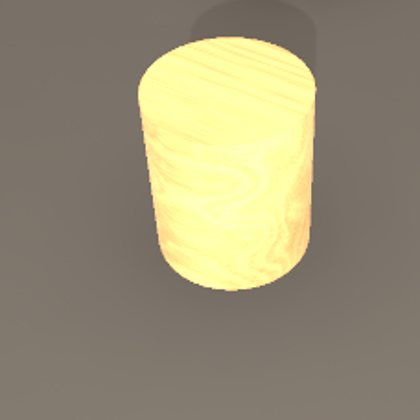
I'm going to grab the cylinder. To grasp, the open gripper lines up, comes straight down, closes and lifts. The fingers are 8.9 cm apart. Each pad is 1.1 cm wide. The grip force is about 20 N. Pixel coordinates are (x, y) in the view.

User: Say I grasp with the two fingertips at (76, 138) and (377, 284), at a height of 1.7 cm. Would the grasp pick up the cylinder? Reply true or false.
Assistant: true
